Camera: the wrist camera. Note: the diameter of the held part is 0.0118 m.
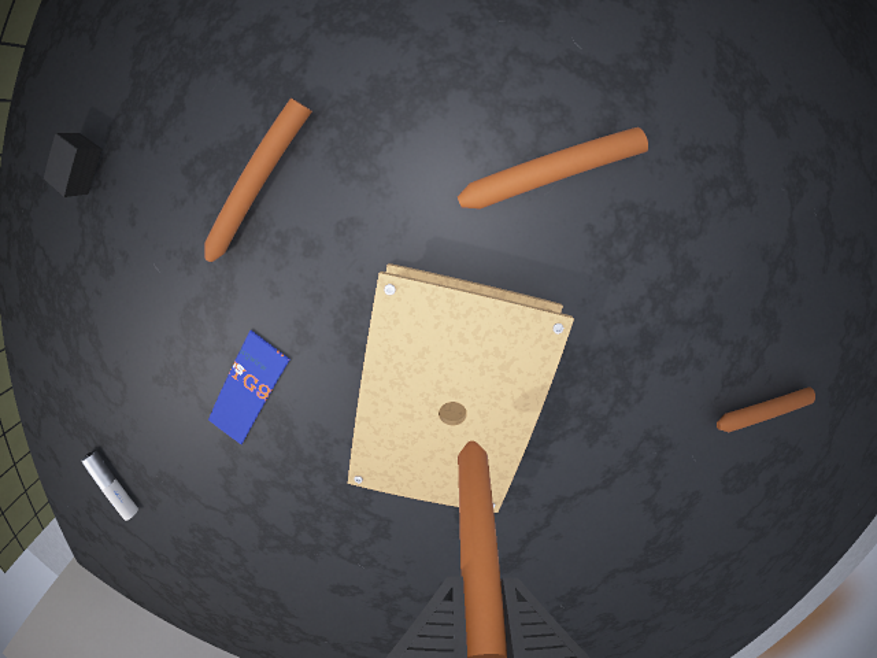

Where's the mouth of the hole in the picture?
(452, 413)
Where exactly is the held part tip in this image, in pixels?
(471, 445)
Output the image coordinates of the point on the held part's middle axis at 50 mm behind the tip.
(479, 550)
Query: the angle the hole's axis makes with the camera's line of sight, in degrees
31.8°
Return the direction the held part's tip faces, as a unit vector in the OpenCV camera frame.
[0.02, -0.46, 0.89]
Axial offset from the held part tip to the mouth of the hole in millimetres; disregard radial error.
19 mm
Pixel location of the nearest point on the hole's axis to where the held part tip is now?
(451, 439)
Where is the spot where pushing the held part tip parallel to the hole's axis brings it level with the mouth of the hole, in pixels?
(470, 419)
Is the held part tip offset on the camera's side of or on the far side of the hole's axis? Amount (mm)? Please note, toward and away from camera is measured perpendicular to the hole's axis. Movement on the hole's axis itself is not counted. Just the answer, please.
Far side, 3 mm
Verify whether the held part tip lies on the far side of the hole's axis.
Yes
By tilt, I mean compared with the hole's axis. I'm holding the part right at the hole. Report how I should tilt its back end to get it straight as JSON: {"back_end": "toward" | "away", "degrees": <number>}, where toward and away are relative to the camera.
{"back_end": "toward", "degrees": 7.3}
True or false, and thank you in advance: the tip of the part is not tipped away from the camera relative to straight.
True
